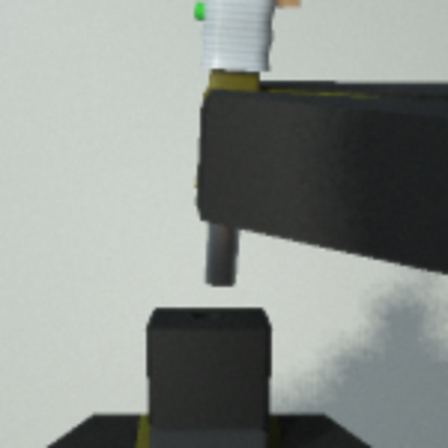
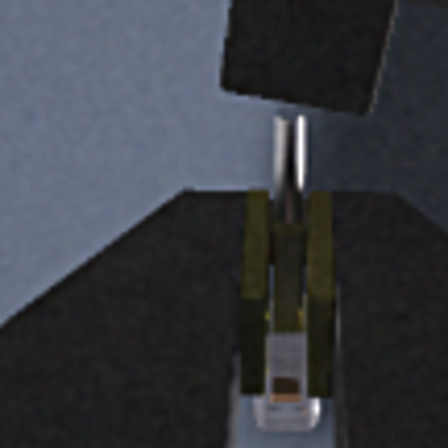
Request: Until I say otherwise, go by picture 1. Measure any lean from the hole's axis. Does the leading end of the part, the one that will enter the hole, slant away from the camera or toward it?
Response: away
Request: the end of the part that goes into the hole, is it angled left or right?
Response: left
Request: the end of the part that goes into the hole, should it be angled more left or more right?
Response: right
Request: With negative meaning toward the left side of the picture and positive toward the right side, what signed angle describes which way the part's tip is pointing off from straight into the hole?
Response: -4°
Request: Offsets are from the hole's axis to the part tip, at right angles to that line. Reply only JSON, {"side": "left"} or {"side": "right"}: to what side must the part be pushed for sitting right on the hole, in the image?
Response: {"side": "left"}
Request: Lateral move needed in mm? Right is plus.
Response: -1.4 mm
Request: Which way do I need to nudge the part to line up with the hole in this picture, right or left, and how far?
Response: Left, 1.4 mm
